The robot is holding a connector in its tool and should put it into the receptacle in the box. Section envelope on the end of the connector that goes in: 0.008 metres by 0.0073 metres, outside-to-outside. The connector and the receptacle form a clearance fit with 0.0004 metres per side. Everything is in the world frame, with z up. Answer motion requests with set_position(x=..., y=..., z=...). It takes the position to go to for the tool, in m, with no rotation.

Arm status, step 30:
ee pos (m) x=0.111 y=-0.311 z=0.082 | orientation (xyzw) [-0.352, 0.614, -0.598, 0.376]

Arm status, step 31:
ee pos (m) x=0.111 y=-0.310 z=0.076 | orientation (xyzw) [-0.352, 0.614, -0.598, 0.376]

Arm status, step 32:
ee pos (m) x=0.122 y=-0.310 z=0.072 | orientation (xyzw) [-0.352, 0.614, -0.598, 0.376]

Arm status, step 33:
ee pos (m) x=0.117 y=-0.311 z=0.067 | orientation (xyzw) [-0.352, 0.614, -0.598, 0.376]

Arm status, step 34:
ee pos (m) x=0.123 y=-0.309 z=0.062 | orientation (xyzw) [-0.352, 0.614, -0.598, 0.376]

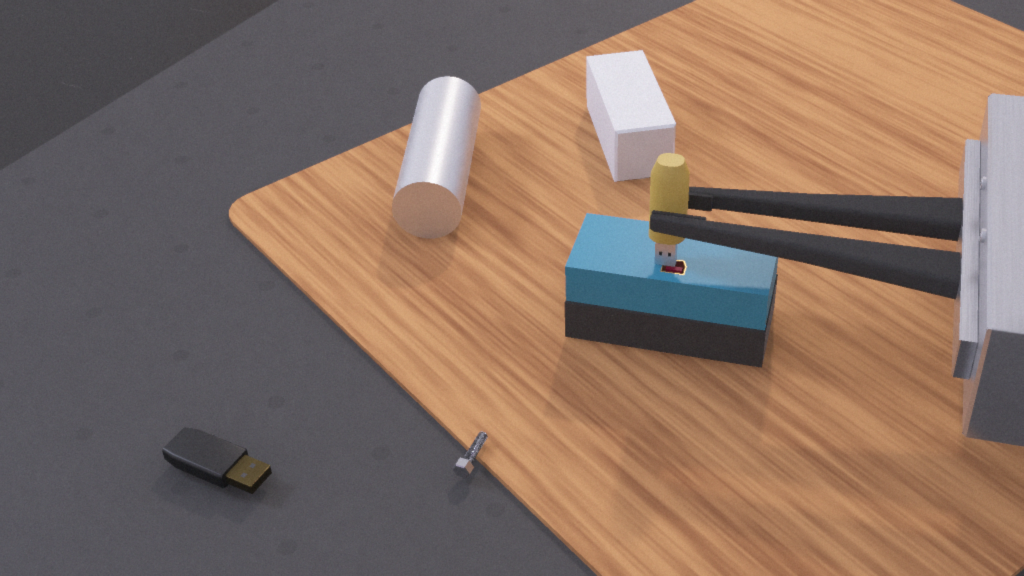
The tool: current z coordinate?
0.062
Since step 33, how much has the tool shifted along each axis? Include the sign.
x=0.006 y=0.002 z=-0.005
